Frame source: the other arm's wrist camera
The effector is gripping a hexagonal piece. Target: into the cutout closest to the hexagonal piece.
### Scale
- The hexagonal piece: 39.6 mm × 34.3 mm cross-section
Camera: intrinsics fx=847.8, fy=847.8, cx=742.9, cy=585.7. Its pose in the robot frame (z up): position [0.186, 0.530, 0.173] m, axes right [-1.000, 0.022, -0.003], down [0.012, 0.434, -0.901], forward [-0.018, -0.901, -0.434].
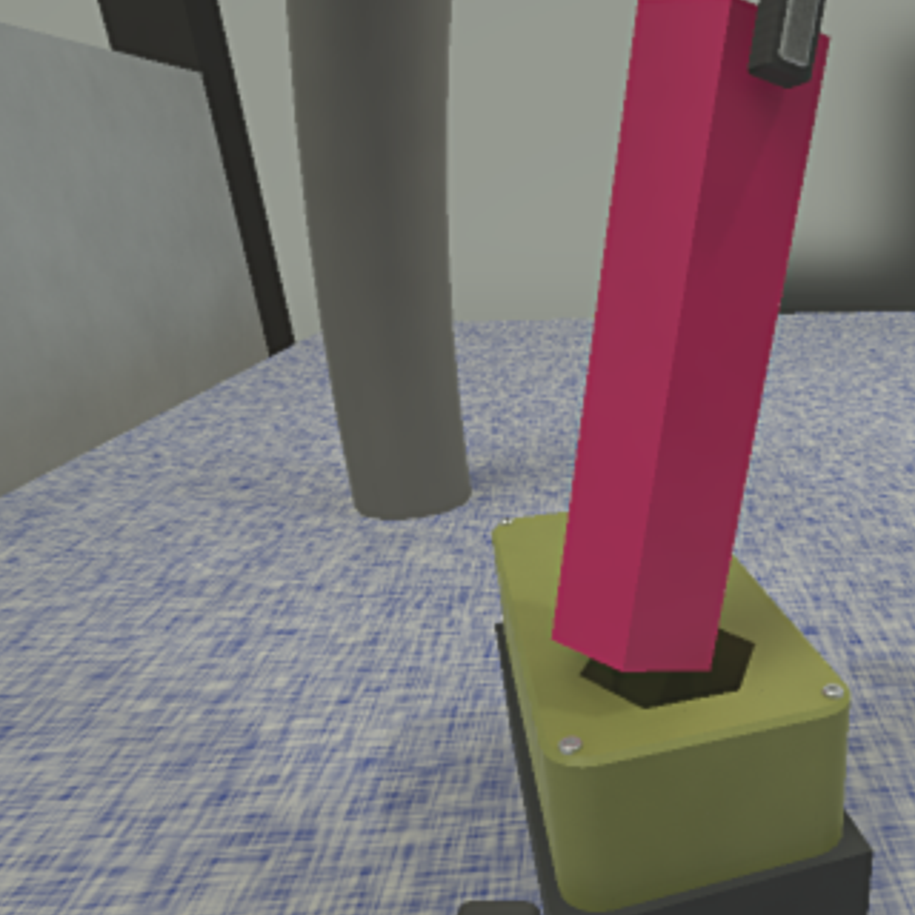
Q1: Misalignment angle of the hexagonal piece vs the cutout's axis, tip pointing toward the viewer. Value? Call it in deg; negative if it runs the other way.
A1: 9
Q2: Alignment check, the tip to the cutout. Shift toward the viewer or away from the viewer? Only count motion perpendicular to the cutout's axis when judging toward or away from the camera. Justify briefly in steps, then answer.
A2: Tip at (637, 639), cutout at (670, 658)
Gap along the axis ≈ 6.8 mm
Pushed straight in, it lands at (639, 665)
Its miss has a component of 5.2 px toward the viewer
Scale that way ≈ 2.23 px/mm
Offset = 5.2 / 2.23 = 2.3 mm
Final answer: Away
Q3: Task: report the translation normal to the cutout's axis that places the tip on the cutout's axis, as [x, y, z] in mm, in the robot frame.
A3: [-6.8, -3.0, 0.0]
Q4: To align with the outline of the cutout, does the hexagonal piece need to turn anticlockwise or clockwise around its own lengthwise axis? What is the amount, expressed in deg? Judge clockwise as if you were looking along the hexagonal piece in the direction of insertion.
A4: 8° clockwise
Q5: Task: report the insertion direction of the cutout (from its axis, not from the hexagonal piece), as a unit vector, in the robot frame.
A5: [0.00, 0.00, -1.00]
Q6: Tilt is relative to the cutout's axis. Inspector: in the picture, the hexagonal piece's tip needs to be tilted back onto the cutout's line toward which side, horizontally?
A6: Right
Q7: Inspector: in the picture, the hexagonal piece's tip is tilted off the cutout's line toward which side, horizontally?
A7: Left
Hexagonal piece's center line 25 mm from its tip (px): (655, 532)
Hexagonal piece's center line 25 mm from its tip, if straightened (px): (631, 536)
